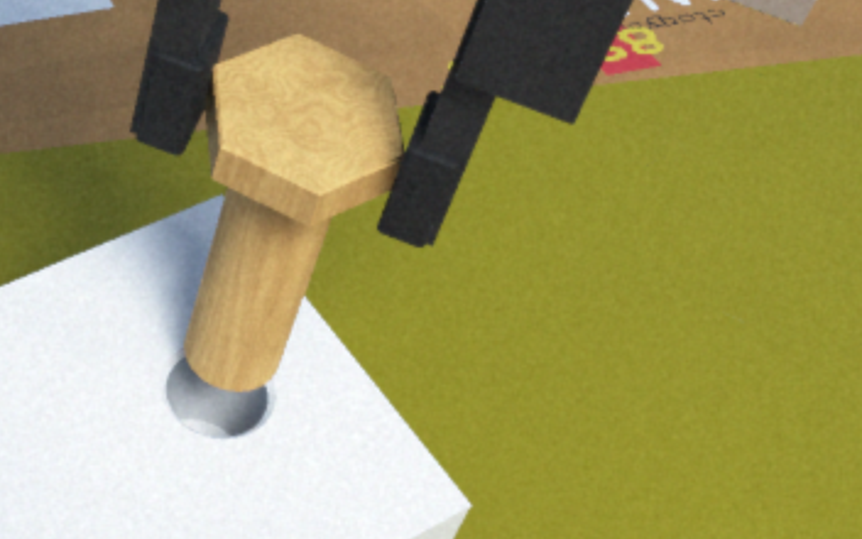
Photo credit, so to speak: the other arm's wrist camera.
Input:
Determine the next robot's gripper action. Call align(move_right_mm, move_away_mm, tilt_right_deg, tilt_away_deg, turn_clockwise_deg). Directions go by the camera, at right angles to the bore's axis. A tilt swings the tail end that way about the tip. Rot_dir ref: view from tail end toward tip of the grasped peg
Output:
align(-0.4, -4.2, 0, 0, 0)
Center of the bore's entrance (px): (218, 389)
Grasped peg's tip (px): (232, 350)
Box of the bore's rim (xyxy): [166, 346, 269, 433]
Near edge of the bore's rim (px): (205, 430)
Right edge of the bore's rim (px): (268, 404)
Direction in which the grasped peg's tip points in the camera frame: [-0.17, 0.60, 0.78]
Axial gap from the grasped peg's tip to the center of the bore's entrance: 6.5 mm
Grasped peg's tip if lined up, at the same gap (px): (224, 368)
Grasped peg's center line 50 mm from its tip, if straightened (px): (291, 165)
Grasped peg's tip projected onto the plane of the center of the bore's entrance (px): (226, 371)
